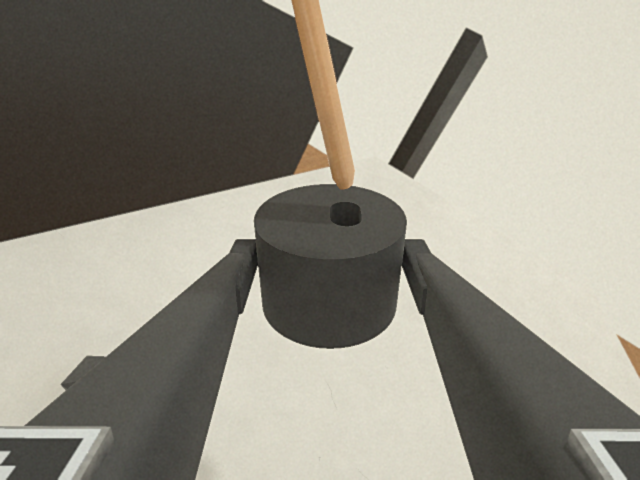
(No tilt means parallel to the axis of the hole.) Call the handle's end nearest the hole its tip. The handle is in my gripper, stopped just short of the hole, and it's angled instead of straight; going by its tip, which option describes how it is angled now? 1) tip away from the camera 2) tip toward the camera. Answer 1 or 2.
2
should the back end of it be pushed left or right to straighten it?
right
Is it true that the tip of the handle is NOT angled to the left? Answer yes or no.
yes
